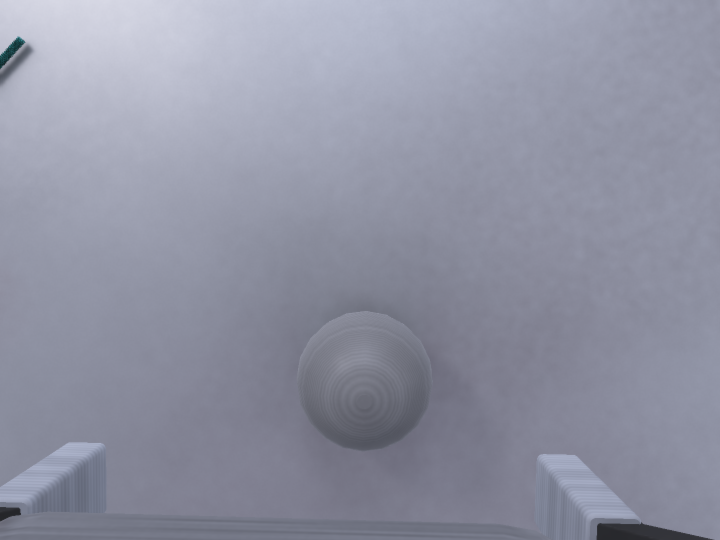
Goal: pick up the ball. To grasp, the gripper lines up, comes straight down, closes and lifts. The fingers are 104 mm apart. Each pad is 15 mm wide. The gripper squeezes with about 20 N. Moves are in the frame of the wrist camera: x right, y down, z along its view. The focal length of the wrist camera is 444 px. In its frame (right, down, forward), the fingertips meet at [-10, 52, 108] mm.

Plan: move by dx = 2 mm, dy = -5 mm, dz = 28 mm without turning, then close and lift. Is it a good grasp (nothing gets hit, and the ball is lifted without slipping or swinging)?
No.

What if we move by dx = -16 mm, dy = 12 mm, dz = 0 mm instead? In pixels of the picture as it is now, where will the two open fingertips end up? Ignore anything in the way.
[43, 527] and [470, 539]

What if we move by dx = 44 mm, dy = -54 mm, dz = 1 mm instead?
[288, 257] and [715, 266]

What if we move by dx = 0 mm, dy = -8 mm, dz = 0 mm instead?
[107, 444] and [534, 455]

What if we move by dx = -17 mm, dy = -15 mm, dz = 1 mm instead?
[39, 416] and [464, 426]

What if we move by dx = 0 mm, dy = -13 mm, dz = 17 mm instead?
[141, 403] and [510, 412]

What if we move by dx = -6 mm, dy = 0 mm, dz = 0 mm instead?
[83, 477] and [510, 488]

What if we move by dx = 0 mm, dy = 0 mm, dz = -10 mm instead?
[81, 499] and [553, 511]
